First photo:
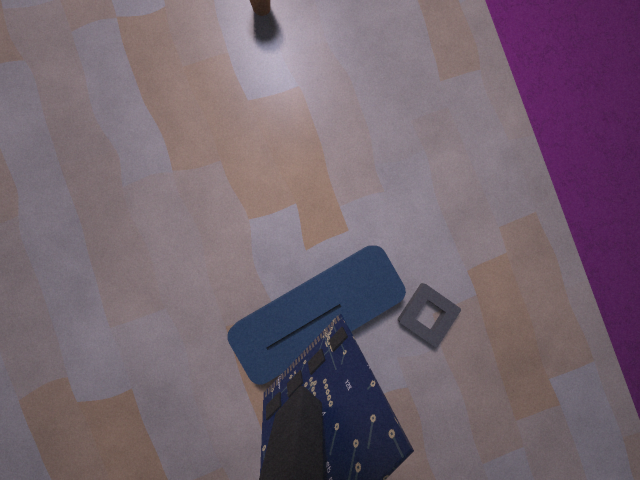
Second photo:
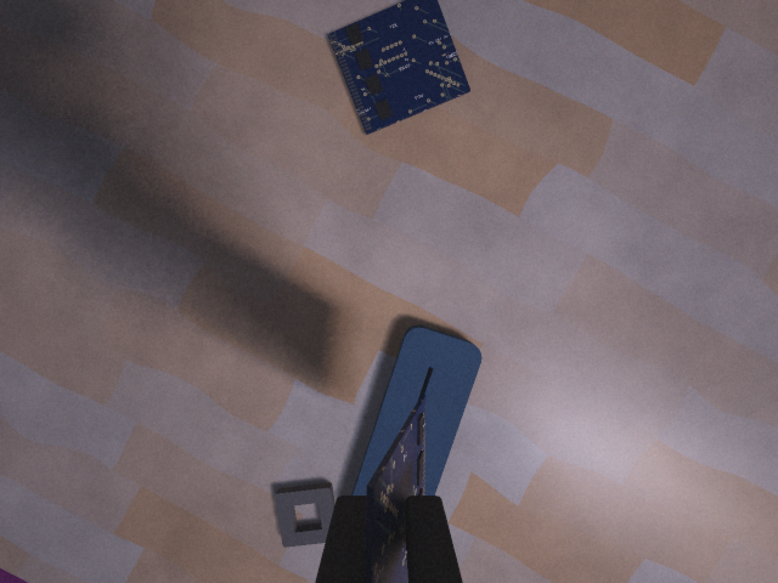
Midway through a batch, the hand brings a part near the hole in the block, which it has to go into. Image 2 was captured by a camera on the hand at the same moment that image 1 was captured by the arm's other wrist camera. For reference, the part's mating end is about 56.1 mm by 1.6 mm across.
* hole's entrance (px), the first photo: [304, 327]
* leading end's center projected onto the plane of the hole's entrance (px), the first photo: [304, 326]
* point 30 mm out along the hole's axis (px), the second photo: [420, 449]
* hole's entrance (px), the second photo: [415, 415]
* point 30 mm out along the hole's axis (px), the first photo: [303, 346]
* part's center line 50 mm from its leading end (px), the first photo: [323, 475]
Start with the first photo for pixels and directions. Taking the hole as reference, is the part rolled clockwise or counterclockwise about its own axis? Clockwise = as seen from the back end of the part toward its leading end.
counterclockwise
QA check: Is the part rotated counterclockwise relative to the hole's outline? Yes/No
Yes
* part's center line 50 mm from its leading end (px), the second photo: [384, 578]
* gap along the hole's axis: 39 mm
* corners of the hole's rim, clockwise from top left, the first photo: [266, 347], [339, 303], [341, 306], [267, 350]
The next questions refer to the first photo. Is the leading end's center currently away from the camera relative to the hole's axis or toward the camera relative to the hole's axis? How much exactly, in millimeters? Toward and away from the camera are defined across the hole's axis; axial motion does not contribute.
0 mm
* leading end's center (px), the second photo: [423, 463]
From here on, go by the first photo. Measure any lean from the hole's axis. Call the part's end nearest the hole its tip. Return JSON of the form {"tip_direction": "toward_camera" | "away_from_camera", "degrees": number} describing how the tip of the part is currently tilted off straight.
{"tip_direction": "toward_camera", "degrees": 15}
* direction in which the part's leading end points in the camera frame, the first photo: [-0.20, -0.24, 0.95]
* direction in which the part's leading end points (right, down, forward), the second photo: [0.30, 0.04, 0.95]
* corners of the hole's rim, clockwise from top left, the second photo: [429, 366], [433, 368], [401, 463], [397, 461]
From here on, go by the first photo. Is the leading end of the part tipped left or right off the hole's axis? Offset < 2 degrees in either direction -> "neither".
left
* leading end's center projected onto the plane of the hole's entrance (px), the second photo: [415, 415]
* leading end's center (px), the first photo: [302, 353]
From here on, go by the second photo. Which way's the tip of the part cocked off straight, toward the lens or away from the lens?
Away
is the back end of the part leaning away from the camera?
no
